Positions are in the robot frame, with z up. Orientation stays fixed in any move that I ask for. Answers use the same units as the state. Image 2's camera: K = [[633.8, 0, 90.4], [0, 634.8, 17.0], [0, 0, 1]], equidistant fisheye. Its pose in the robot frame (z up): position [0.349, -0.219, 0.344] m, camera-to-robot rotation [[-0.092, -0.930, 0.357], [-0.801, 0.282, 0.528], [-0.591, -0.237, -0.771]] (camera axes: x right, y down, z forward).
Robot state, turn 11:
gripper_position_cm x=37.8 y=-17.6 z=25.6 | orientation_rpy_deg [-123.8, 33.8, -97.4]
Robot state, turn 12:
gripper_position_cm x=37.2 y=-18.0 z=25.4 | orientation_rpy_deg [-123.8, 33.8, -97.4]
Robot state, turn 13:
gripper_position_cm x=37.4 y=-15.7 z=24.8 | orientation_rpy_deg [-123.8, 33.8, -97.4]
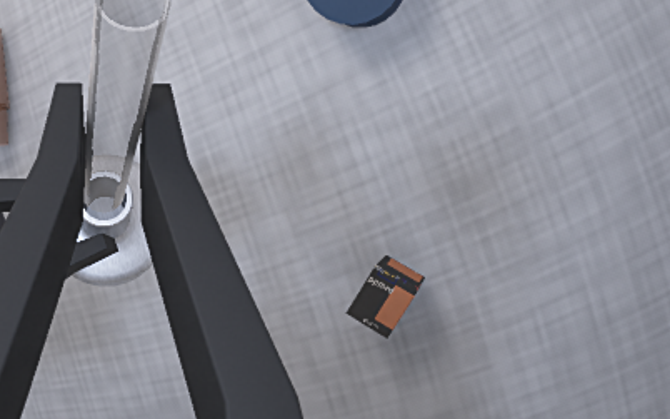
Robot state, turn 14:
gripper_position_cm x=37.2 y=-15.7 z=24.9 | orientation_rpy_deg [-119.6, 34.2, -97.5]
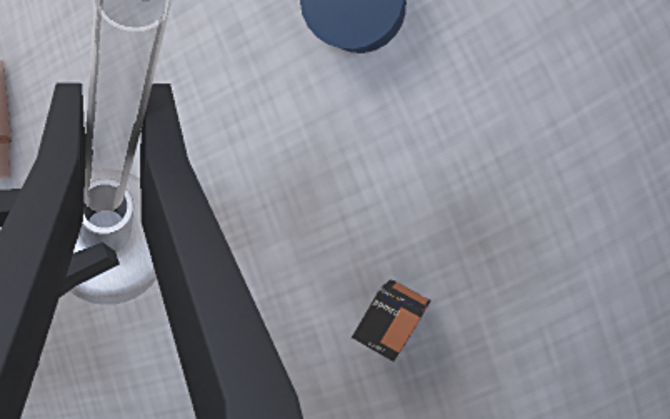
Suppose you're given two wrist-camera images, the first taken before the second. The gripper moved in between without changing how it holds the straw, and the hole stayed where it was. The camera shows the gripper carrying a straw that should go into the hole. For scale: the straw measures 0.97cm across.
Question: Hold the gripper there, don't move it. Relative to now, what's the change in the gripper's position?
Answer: x=0.0 y=0.0 z=0.0
